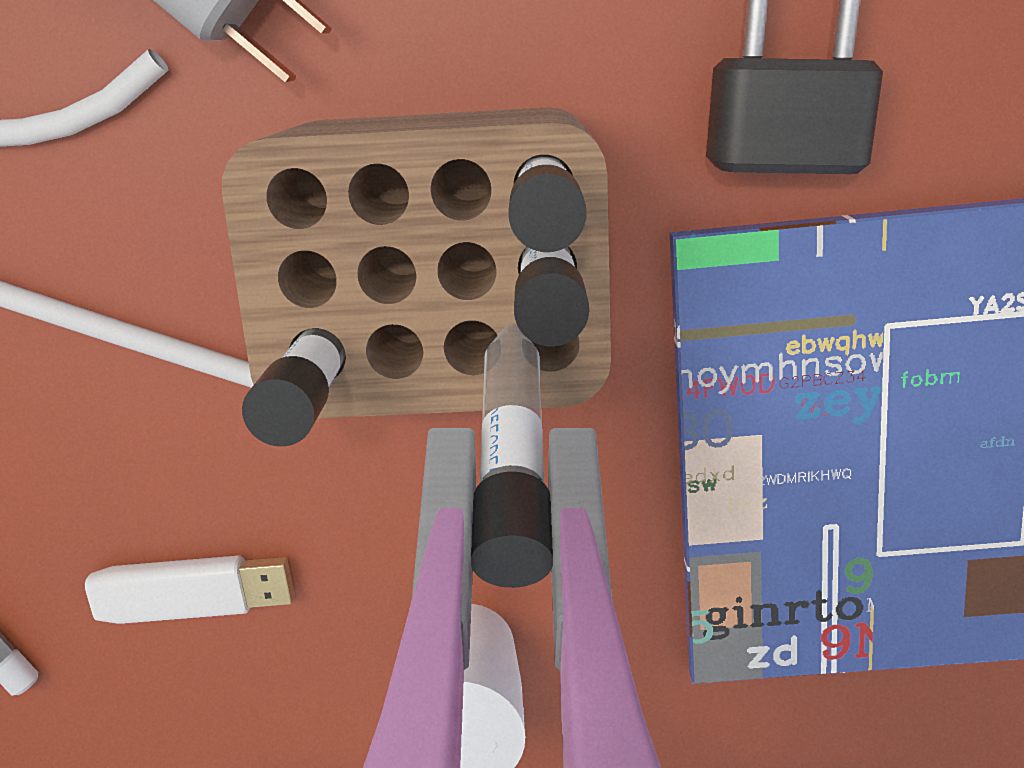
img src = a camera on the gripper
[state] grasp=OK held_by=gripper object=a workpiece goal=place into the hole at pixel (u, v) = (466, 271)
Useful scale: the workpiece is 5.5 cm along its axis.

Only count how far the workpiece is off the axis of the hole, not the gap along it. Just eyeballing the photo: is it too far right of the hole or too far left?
It's too far right.

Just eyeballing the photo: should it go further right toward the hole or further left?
It should go further left.

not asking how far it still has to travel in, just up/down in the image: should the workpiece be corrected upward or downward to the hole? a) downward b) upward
b

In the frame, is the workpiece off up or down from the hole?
down

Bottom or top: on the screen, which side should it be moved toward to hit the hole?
top

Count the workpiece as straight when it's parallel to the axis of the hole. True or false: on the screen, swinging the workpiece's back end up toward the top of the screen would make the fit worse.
False

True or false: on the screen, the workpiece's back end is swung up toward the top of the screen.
False
